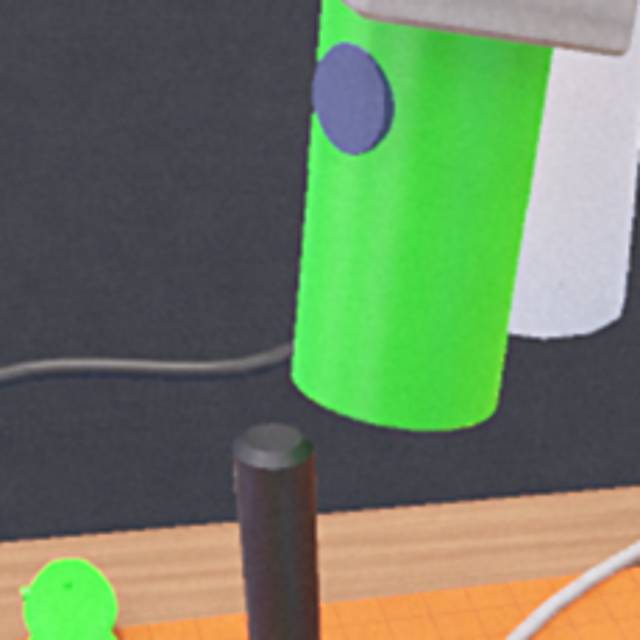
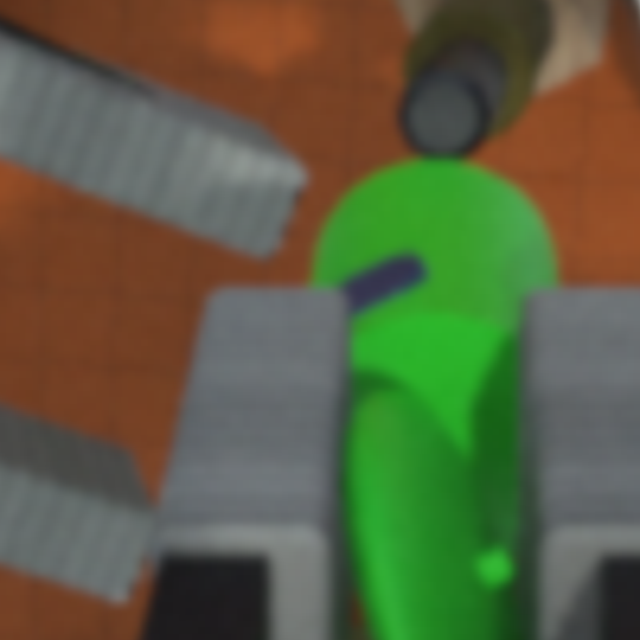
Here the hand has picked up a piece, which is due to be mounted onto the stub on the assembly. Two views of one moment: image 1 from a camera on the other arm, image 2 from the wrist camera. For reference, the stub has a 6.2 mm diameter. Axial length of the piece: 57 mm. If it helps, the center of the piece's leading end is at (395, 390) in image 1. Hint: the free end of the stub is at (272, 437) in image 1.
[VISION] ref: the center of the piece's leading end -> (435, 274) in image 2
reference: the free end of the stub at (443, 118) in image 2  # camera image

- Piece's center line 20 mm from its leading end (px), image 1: (428, 118)
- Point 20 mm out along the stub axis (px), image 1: (256, 174)
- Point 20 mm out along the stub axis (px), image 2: (415, 167)
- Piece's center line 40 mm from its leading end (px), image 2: (435, 550)
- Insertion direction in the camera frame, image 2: [0.08, -0.27, 0.96]
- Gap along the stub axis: 3.0 mm
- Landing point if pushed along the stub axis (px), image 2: (438, 265)
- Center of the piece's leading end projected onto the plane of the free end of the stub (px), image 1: (395, 425)

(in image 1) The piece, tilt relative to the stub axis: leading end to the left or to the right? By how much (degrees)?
Left, 7 deg

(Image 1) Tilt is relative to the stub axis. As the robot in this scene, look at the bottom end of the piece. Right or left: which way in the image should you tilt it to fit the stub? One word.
right

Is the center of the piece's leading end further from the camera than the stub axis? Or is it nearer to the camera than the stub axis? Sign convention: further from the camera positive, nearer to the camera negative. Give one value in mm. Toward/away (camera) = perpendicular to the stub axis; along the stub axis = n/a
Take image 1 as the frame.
2.2

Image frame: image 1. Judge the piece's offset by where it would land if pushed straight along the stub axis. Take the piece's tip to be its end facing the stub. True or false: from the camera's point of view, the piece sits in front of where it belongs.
False

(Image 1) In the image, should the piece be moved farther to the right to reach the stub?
No

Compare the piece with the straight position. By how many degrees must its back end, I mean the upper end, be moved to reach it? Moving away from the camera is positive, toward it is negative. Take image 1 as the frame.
-7°
